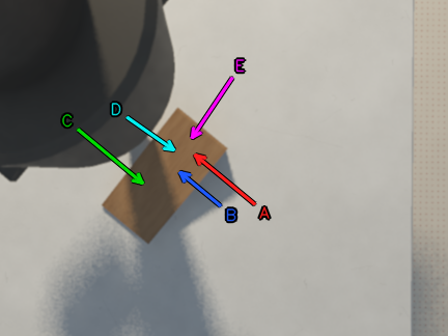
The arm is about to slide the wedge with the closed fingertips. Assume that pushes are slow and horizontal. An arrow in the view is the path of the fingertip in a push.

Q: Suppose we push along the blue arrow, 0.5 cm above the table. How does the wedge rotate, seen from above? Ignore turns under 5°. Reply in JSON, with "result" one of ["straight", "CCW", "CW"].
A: {"result": "straight"}
